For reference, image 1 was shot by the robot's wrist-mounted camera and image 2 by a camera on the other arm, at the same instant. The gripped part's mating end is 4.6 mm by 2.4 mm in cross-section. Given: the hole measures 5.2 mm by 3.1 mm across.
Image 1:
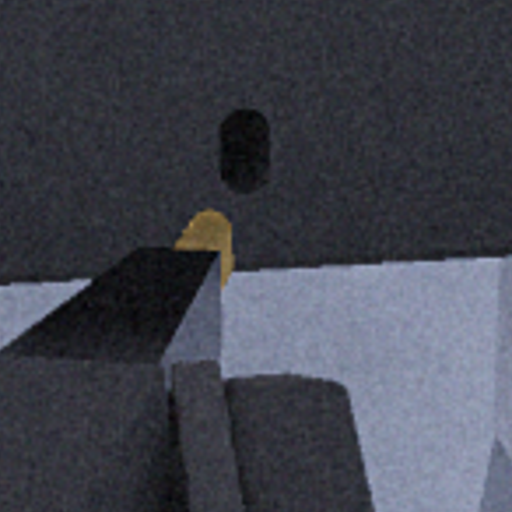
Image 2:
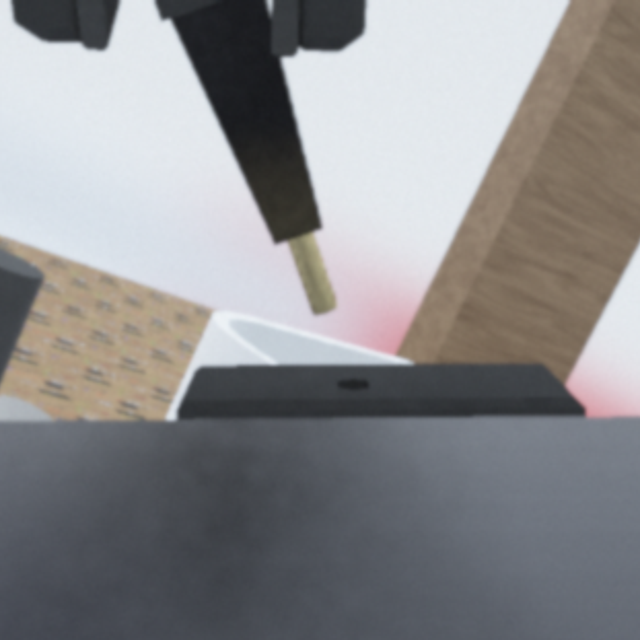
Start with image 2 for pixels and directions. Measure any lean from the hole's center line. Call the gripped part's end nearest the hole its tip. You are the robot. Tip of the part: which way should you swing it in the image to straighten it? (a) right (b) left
b
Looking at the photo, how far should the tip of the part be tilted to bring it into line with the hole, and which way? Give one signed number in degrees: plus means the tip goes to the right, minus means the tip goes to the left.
-18°
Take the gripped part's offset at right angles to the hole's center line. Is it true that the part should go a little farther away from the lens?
Yes
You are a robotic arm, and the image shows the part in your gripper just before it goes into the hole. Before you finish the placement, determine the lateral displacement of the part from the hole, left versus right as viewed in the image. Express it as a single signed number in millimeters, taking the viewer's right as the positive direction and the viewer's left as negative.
-3 mm
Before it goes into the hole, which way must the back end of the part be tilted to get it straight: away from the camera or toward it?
The back end must be tilted 7° away from the camera.
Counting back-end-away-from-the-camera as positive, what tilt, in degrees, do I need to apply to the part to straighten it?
7 degrees
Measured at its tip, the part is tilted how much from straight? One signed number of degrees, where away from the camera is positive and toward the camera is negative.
+7°
